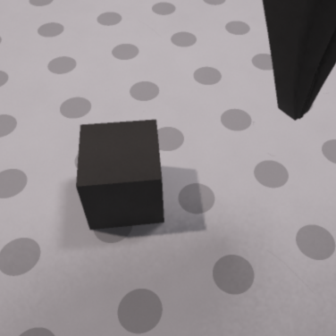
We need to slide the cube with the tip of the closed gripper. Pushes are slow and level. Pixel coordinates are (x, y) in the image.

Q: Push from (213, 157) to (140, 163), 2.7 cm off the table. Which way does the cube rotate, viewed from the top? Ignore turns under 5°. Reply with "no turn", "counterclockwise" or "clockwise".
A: no turn
